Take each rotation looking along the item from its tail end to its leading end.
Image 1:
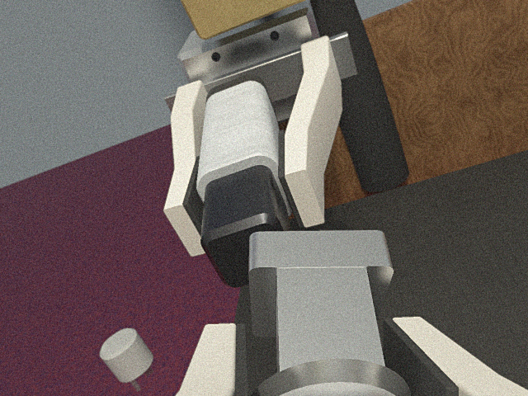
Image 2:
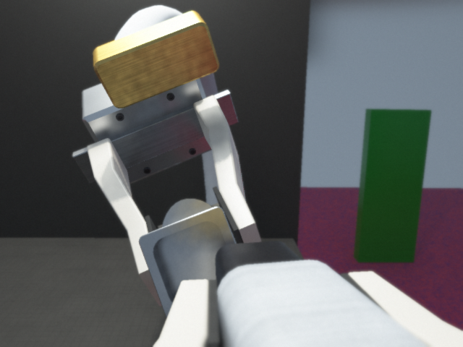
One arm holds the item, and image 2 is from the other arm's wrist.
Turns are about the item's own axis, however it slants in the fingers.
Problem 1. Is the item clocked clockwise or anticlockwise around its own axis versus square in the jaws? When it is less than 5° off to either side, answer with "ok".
ok
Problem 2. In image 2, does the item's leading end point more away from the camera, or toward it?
toward
